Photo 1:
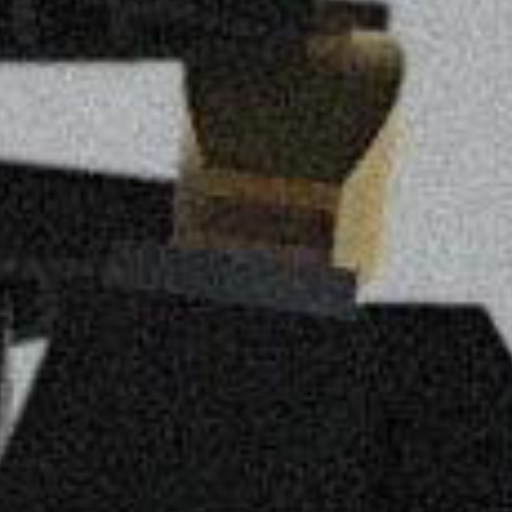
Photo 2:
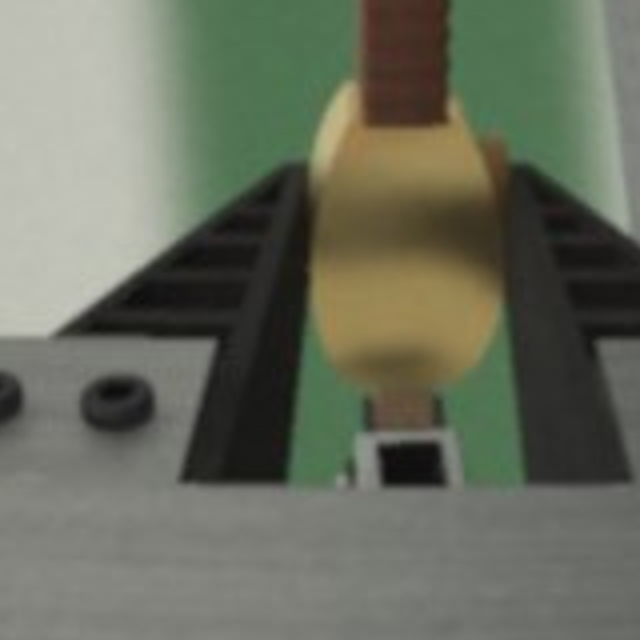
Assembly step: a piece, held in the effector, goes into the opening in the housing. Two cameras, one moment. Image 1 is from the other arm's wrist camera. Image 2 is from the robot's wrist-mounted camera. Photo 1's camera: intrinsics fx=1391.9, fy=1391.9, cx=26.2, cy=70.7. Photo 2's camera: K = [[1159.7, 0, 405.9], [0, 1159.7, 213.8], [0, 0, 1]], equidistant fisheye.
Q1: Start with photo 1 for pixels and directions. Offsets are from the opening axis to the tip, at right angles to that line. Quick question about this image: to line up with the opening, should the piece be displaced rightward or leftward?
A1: It should be displaced leftward.
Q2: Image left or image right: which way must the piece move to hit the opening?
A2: Image left
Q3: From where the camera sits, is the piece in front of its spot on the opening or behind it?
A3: behind
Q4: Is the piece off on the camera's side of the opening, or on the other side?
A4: the other side
